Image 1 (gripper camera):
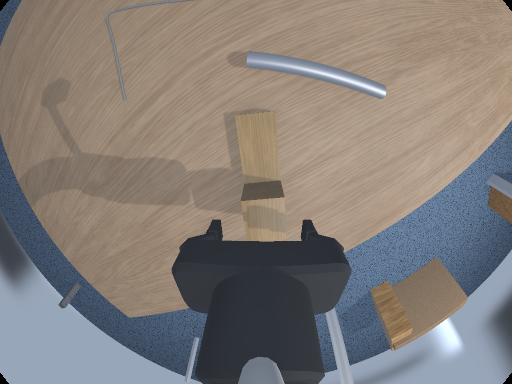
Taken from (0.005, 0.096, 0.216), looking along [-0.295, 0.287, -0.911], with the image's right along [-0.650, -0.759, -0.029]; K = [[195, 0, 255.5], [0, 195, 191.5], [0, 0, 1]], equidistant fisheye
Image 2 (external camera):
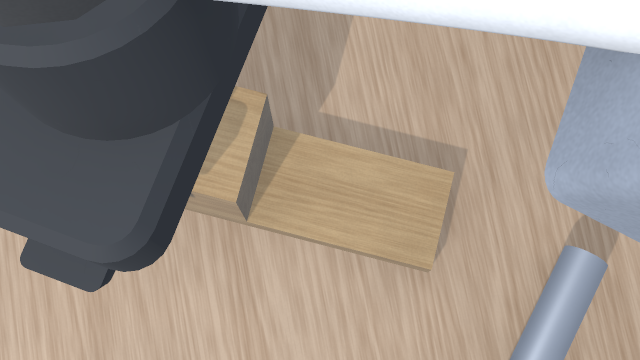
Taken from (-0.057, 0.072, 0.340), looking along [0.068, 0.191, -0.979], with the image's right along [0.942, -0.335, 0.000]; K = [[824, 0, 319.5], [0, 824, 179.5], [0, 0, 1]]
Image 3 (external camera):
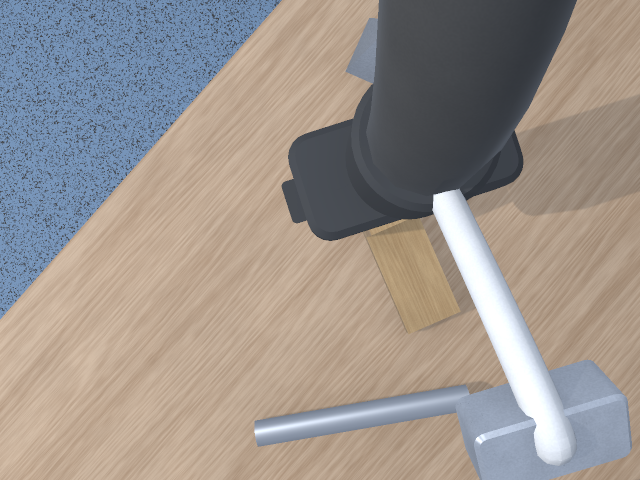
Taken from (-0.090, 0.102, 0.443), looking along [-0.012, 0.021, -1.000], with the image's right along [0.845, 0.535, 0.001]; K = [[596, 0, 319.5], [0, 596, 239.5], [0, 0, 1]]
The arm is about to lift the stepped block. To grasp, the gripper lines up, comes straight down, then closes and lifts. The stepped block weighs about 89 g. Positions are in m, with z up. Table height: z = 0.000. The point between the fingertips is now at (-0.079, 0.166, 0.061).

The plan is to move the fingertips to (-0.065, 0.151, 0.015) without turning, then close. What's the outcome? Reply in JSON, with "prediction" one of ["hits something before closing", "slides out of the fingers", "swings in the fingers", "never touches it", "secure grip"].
{"prediction": "secure grip"}

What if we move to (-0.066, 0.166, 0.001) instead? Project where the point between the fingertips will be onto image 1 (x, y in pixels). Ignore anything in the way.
(255, 193)

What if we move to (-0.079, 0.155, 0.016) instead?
(269, 201)
